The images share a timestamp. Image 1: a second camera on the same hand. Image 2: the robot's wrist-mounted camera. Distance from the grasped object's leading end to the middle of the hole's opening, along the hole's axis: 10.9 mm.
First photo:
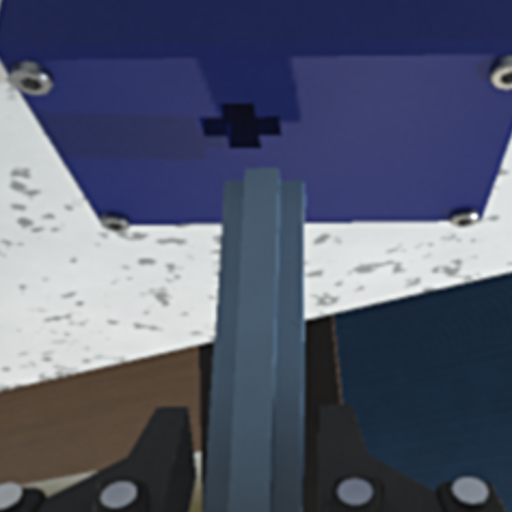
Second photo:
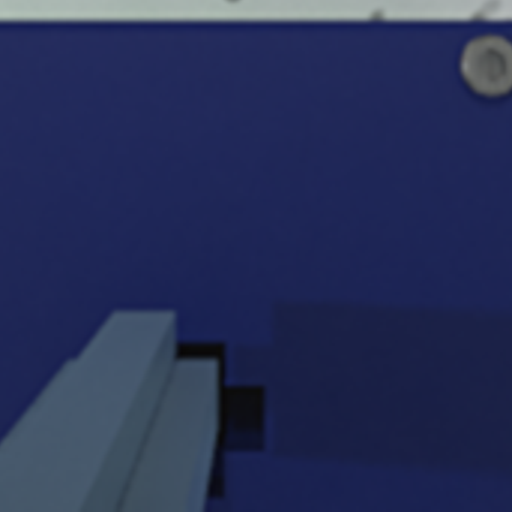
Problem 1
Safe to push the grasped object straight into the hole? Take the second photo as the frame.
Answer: No. Move the grasped object 5 mm to the right and 5 mm toward the bottom of the picture. Then guide it straight in.
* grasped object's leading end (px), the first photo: [265, 188]
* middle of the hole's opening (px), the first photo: [241, 126]
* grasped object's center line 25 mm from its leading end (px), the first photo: [261, 311]
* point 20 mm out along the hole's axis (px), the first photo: [236, 219]
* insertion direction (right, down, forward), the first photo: [-0.01, -0.90, 0.44]
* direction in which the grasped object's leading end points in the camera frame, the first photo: [-0.01, -0.90, 0.44]
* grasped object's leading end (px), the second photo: [142, 393]
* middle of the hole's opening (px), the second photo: [195, 418]
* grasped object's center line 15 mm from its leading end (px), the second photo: [121, 439]
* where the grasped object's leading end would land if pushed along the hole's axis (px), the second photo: [154, 367]
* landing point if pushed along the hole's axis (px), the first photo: [267, 140]

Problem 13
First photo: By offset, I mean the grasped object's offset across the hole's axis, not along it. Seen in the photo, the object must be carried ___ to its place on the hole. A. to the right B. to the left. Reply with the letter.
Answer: B
